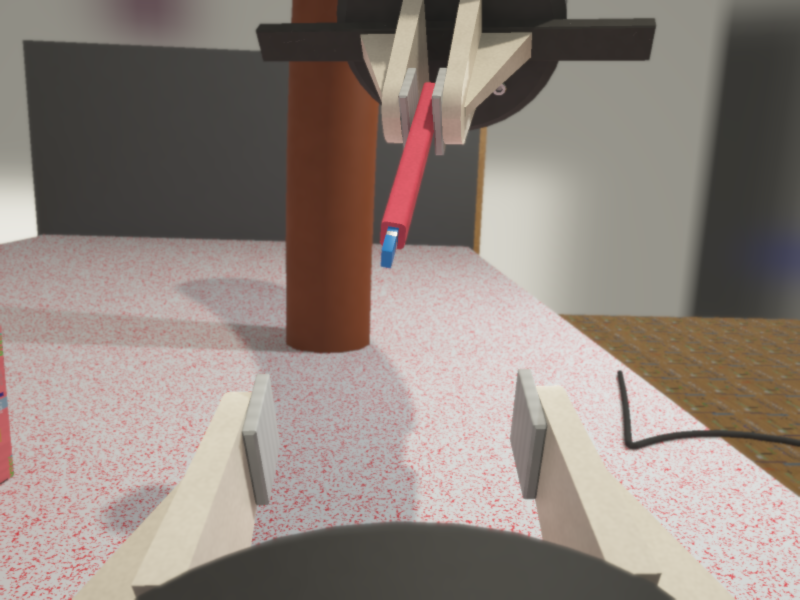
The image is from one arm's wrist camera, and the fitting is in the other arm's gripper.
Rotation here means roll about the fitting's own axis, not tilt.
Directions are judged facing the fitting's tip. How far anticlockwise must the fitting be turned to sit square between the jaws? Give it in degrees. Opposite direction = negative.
+9
